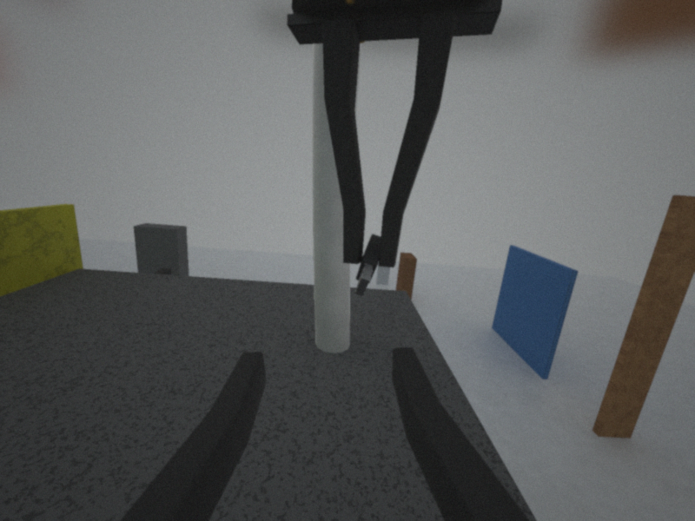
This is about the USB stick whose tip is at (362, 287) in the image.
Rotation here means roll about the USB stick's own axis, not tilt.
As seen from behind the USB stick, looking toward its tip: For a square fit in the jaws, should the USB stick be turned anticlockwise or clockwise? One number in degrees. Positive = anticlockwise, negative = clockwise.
-18
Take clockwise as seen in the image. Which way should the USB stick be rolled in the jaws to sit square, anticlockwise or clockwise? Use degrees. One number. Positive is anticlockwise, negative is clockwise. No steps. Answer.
+18
